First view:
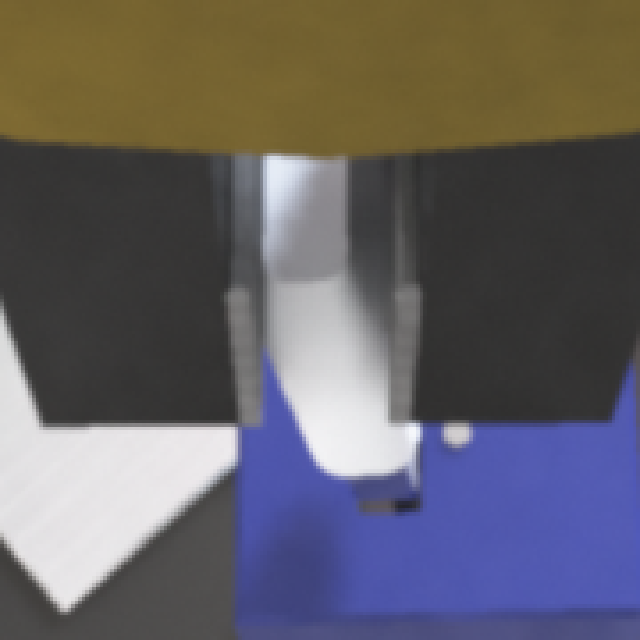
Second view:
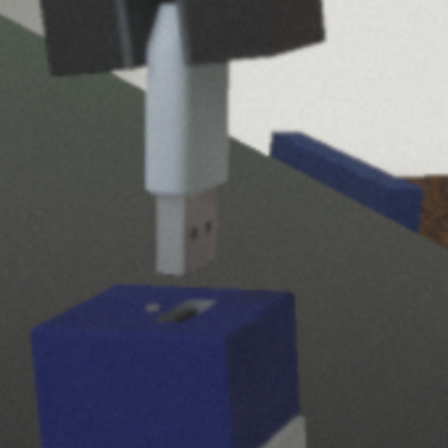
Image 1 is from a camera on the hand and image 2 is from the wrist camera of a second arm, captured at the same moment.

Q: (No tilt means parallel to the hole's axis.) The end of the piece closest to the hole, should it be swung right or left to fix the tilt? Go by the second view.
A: It should be swung right.
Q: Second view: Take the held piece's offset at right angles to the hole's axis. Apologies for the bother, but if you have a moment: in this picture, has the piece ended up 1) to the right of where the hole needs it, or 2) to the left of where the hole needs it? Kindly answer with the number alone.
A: 1
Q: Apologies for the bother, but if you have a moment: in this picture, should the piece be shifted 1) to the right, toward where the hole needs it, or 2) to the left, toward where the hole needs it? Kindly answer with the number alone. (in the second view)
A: 2
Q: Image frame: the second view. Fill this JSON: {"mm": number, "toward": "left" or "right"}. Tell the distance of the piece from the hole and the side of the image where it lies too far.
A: {"mm": 0.6, "toward": "right"}
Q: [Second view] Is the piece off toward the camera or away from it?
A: away
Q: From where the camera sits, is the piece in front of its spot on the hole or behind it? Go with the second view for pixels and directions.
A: behind
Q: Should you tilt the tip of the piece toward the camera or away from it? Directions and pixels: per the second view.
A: toward
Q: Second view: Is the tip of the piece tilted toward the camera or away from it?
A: away
